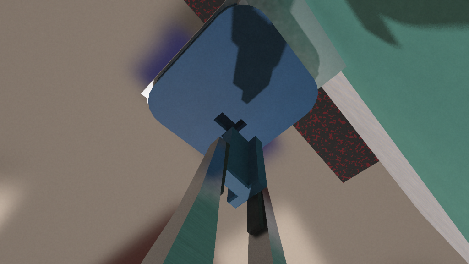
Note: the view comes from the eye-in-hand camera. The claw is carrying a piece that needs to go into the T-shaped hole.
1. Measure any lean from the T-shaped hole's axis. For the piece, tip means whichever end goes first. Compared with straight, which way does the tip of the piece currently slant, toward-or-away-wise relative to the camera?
Away from the camera
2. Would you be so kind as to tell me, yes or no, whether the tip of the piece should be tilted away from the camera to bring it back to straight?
No
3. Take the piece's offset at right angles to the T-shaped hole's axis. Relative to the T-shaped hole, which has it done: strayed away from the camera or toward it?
toward
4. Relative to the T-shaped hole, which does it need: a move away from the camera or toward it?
away
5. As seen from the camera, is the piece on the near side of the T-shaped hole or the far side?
near
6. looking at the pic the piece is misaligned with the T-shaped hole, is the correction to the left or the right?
to the left
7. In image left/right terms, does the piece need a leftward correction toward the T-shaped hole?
Yes
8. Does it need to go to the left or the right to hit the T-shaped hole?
left
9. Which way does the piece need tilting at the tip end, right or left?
Left
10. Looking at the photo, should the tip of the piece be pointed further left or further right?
It should be pointed further left.
